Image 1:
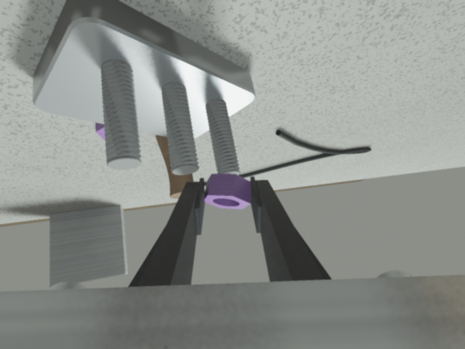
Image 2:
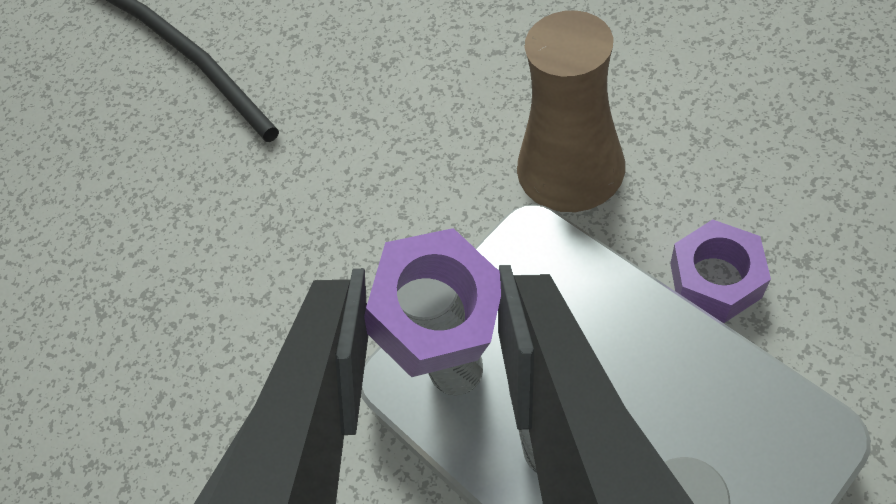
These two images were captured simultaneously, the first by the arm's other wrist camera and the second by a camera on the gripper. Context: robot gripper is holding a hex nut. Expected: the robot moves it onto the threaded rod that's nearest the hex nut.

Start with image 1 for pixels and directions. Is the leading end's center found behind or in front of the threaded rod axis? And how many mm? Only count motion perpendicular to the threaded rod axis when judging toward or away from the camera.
In front, 6 mm
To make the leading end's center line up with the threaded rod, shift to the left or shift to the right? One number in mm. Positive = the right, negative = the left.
+1
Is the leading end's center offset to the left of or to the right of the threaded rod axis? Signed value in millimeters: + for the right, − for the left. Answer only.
-1
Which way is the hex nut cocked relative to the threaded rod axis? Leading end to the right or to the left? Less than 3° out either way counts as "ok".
Right
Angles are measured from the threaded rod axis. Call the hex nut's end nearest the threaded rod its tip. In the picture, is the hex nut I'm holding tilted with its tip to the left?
No
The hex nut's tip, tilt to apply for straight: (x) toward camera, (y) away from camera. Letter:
x
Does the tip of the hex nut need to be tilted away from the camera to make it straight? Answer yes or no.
no
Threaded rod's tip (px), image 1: (229, 175)
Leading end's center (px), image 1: (229, 181)
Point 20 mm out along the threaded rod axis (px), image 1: (238, 223)
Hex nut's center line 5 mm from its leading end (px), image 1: (227, 193)
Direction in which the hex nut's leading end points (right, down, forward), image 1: [0.12, -0.92, 0.38]
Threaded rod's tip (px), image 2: (425, 288)
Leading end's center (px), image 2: (427, 313)
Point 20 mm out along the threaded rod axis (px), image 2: (398, 216)
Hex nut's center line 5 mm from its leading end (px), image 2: (433, 301)
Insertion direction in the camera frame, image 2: [0.14, 0.48, 0.86]
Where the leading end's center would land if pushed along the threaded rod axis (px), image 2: (432, 325)
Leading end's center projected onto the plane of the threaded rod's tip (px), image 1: (227, 171)
